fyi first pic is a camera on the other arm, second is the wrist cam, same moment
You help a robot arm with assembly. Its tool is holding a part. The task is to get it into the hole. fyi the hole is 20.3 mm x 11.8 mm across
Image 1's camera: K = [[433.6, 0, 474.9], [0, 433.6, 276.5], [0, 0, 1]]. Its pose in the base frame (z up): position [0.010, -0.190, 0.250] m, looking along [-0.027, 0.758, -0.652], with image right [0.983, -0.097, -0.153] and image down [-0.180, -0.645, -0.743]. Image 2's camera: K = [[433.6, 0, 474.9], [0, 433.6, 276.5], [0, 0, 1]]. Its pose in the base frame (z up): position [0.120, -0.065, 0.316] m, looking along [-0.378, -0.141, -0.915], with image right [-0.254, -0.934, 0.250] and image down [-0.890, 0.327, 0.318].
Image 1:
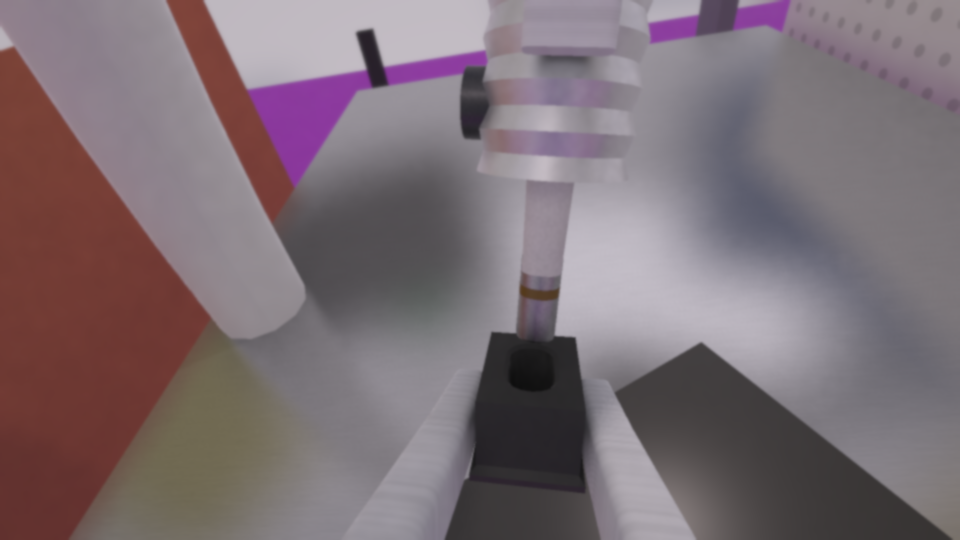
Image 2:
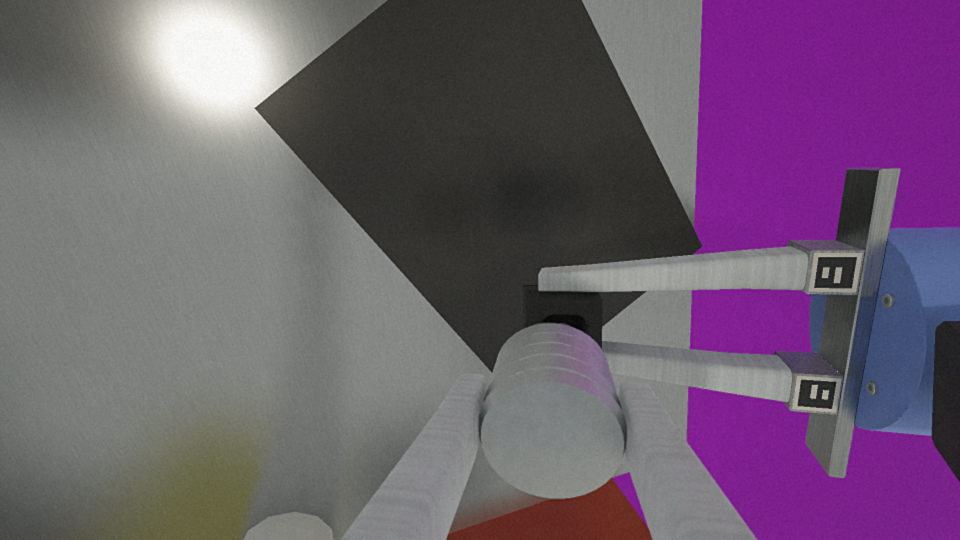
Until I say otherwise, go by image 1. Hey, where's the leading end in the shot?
[535, 328]

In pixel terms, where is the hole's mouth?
[531, 365]

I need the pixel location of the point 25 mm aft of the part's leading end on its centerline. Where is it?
[544, 234]

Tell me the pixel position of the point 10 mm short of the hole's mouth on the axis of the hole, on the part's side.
[533, 330]

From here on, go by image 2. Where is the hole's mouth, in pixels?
[563, 327]

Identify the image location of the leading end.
[551, 333]

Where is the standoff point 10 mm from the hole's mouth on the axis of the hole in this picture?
[565, 336]

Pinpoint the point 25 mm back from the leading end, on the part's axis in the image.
[551, 355]

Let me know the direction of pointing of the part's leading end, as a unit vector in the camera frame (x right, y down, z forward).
[0.17, -0.21, 0.96]

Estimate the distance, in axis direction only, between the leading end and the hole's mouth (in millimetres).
7.8

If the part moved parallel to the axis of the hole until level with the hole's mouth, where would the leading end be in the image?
[550, 326]

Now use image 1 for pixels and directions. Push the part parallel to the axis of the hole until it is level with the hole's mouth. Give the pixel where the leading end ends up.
[534, 353]

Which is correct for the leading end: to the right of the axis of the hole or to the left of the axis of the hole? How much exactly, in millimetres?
0.6 mm right

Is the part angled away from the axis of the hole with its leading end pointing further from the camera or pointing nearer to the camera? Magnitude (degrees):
3° nearer

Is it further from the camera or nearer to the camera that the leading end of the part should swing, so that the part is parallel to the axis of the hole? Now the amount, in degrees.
3° further

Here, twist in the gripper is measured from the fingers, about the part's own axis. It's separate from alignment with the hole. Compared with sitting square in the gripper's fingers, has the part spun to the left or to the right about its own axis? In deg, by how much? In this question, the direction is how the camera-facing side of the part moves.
0°

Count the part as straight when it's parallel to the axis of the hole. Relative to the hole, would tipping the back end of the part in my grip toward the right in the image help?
No

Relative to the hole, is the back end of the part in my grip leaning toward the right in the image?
Yes

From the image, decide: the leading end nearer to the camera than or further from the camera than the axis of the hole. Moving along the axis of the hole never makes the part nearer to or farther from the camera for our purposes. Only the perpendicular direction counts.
further
